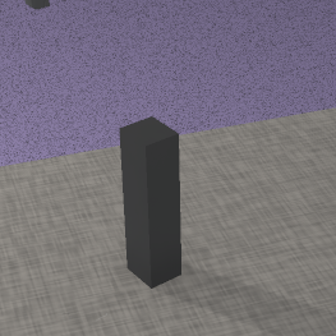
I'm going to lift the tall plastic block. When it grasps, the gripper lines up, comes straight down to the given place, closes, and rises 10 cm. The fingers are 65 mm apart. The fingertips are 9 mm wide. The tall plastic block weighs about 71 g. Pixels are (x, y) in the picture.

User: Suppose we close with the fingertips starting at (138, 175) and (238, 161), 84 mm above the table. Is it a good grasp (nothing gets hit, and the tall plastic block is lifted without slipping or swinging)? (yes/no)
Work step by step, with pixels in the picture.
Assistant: Way in: a finger hits the tall plastic block at (134, 137).
Answer: no
